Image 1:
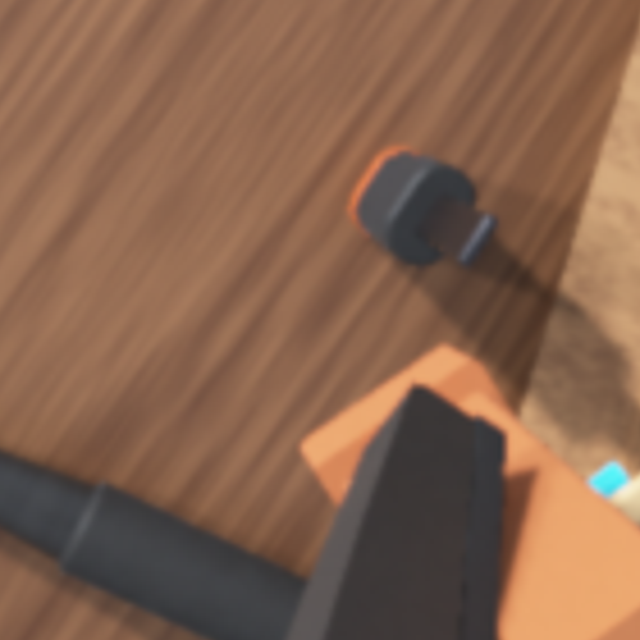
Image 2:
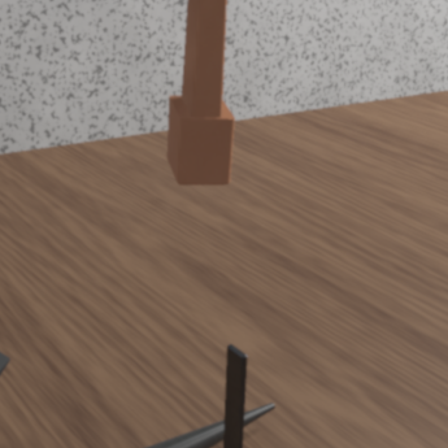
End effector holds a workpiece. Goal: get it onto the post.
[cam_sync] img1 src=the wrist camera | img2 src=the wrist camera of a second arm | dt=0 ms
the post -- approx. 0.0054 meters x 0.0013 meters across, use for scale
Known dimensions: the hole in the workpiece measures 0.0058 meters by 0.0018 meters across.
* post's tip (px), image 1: (479, 241)
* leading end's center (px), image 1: (406, 445)
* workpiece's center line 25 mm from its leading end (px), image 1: (464, 497)
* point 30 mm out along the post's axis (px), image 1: (539, 273)
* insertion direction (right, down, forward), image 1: [-0.17, 0.02, 0.98]
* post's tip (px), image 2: (237, 349)
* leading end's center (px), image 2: (197, 171)
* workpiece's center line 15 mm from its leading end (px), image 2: (201, 91)
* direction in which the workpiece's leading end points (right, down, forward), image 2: [-0.08, 0.85, 0.51]
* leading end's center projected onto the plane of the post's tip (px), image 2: (195, 313)
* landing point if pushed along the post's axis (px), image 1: (367, 384)
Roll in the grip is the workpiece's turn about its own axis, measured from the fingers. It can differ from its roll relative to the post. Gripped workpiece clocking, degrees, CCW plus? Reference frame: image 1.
-23°
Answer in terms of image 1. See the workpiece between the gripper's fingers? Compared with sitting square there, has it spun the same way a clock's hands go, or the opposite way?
It has spun the same way as a clock's hands, by 23°.
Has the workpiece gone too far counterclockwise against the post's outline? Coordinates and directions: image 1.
No
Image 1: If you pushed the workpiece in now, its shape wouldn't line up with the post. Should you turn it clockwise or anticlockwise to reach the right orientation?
Turn it anticlockwise.
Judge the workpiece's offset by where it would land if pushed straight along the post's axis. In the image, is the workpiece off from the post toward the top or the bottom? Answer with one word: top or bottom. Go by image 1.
bottom
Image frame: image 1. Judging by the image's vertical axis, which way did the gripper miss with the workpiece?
Down
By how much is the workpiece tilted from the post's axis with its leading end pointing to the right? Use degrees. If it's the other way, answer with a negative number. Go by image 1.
-2
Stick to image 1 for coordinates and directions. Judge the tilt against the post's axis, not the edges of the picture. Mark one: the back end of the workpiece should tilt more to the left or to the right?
left
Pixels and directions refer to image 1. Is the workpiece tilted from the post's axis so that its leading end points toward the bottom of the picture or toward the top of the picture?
down
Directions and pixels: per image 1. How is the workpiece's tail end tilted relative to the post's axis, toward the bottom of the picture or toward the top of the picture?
up
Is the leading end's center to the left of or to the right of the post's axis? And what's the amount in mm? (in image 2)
left, 8.5 mm
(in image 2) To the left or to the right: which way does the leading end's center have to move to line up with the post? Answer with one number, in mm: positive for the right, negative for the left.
8.5
